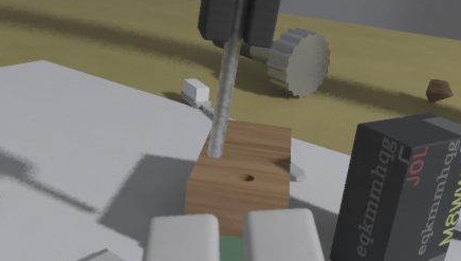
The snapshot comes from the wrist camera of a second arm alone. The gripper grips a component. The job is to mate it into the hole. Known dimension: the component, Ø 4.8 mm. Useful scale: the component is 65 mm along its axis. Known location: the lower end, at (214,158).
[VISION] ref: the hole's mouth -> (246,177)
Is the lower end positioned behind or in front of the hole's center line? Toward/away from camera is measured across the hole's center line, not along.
in front
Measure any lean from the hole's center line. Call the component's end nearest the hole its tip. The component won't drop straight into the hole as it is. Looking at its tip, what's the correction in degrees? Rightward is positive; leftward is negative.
+3°
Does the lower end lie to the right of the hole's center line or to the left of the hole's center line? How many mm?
left, 11 mm
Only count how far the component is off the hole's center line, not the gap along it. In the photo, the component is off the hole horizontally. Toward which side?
The left side
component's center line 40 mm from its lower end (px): (233,38)
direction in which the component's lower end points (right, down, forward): [-0.17, 0.89, 0.41]
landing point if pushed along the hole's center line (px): (211,183)
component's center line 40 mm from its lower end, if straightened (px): (226,36)
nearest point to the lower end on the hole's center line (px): (249,153)
